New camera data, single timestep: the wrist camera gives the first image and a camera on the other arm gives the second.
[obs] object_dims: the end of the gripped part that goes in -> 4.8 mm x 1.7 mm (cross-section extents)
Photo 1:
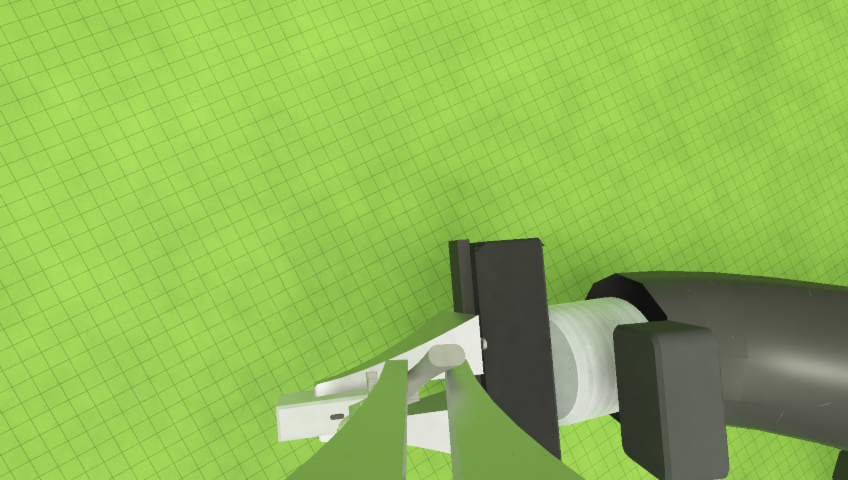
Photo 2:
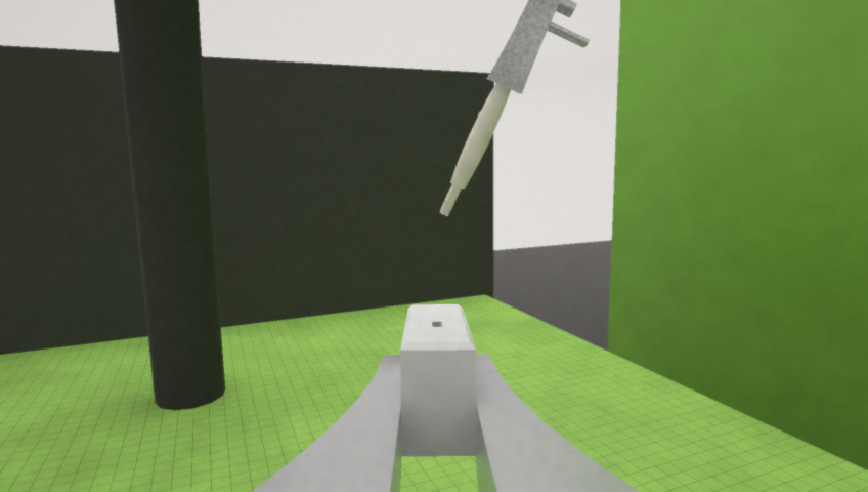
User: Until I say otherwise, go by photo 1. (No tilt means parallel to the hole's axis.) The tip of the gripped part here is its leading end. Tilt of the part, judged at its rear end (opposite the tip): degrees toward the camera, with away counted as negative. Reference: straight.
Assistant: 24.7°
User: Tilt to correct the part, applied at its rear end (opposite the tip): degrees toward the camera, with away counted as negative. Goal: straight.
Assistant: -24.7°
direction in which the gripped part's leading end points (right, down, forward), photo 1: [-0.36, 0.46, 0.81]
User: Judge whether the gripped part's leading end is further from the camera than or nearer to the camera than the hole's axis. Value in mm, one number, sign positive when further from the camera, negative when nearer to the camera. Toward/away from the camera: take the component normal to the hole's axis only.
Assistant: -1
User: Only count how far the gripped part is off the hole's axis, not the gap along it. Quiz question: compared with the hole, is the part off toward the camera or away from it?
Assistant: Toward it
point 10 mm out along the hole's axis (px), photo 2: [437, 273]
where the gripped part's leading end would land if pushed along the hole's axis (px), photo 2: [444, 326]
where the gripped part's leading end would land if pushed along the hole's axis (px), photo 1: [341, 412]
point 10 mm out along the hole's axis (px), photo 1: [337, 424]
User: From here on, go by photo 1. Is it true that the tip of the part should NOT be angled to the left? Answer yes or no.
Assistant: yes
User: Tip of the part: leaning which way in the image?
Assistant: Left
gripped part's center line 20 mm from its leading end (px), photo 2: [491, 112]
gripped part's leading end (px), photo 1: [343, 430]
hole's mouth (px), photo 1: [337, 416]
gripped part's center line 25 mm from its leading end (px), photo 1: [363, 416]
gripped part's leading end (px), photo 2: [444, 212]
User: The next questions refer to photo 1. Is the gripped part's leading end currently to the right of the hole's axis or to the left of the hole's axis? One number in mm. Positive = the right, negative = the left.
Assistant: 2
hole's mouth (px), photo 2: [437, 324]
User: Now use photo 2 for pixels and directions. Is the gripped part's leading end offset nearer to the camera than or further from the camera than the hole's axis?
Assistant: nearer
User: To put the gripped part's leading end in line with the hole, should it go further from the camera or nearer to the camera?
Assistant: further
